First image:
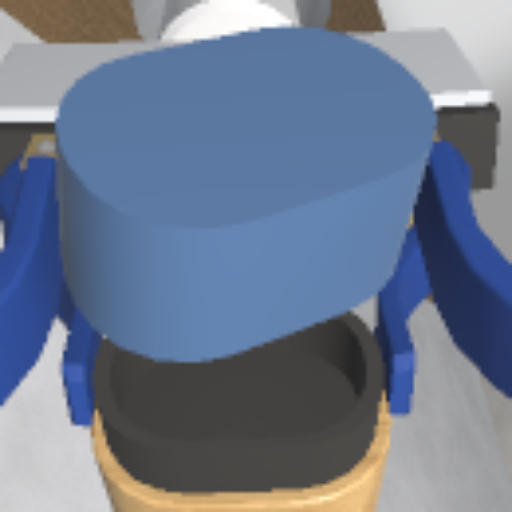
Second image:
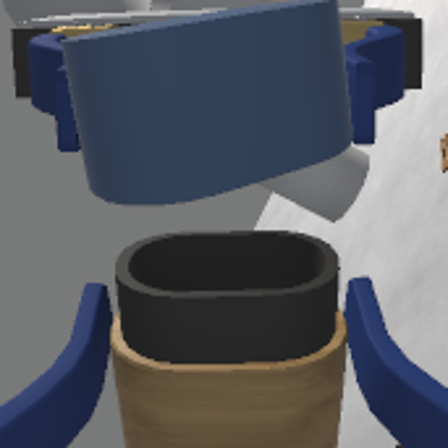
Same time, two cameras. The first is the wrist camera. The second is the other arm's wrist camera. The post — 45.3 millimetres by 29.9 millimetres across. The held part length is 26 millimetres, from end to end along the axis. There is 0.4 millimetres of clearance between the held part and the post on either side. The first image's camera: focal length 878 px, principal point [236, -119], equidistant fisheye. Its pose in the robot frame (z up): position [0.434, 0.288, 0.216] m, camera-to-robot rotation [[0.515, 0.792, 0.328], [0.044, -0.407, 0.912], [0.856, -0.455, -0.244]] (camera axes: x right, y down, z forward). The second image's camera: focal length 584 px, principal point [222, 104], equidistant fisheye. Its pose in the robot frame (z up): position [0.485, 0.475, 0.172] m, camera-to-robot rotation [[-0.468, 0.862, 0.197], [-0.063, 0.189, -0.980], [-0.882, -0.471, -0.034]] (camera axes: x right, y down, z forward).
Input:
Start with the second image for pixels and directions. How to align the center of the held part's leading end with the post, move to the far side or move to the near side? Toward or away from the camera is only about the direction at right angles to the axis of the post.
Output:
far side
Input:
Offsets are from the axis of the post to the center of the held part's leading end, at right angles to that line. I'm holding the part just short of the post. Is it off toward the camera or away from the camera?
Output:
It's off toward the camera.
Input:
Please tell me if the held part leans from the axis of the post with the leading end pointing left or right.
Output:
right
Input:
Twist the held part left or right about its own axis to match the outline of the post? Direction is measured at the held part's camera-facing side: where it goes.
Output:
left
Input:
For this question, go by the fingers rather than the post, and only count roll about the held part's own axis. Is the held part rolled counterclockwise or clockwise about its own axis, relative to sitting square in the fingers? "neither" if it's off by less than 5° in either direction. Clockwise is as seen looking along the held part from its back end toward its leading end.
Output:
counterclockwise
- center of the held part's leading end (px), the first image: [234, 249]
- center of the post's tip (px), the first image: [237, 369]
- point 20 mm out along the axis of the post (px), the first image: [233, 291]
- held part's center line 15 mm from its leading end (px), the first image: [244, 175]
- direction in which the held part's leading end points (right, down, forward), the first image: [-0.09, 0.91, 0.40]
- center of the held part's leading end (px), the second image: [223, 159]
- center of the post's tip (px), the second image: [227, 260]
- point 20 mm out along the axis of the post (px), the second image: [224, 166]
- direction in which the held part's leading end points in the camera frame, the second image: [0.14, 0.97, 0.19]
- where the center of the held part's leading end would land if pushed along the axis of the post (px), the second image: [225, 272]
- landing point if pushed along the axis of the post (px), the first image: [239, 341]
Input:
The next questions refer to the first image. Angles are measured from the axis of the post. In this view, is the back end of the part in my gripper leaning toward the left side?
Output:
No
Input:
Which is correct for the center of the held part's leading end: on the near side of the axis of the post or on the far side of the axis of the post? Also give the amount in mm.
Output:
5.5 mm to the far side
